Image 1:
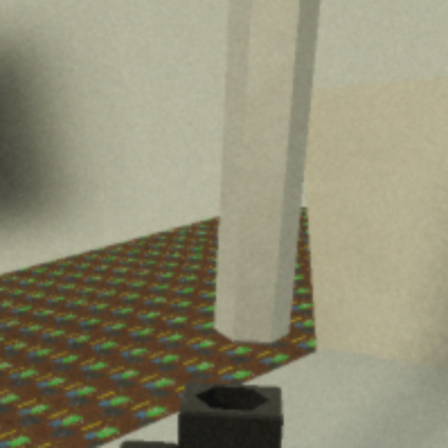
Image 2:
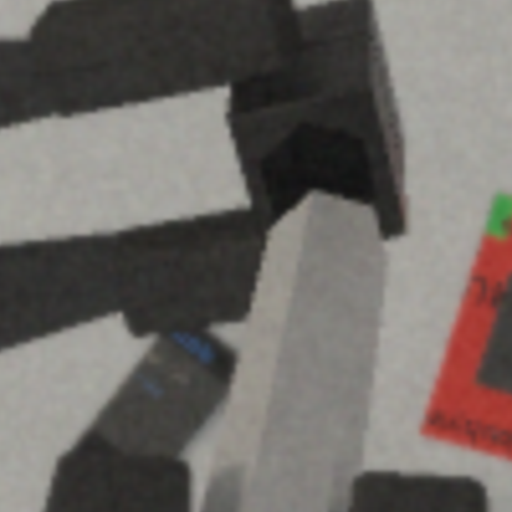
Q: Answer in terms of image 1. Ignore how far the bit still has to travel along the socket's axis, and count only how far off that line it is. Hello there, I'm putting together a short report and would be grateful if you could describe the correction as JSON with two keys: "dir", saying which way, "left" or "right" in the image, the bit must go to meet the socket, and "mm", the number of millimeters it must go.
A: {"dir": "left", "mm": 2.0}

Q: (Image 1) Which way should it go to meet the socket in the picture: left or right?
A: Left

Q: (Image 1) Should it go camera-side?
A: Yes.

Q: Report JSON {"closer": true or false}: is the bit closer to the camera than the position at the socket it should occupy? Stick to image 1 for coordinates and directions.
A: {"closer": false}

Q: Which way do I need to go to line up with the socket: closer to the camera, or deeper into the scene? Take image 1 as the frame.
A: Closer to the camera.

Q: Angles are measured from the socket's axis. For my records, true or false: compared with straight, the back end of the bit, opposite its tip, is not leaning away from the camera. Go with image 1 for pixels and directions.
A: True

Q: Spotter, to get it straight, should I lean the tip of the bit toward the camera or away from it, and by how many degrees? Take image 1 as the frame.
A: Toward the camera, 4°
